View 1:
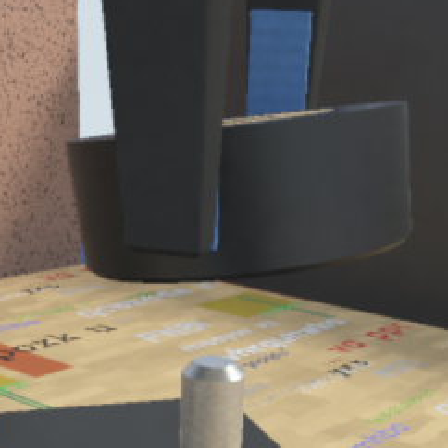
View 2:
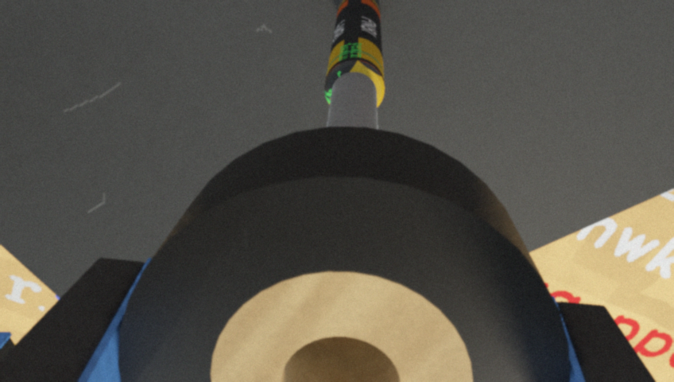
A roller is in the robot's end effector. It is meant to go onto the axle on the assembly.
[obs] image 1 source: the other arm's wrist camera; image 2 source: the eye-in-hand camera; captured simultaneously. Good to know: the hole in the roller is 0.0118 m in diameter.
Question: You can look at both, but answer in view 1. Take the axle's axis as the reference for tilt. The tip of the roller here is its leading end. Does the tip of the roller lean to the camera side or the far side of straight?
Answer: It leans to the camera side, by 1.5°.
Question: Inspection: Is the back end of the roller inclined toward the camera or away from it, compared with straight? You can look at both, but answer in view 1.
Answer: The back end is inclined 1.5° away from the camera.
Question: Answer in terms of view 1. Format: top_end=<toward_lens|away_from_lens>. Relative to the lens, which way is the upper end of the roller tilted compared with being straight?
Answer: top_end=away_from_lens
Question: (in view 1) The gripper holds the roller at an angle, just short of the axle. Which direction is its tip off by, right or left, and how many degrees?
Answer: Right, 9.1 degrees
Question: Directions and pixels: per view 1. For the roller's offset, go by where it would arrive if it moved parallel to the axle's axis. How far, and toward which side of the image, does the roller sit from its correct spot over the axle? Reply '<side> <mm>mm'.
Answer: right 4mm
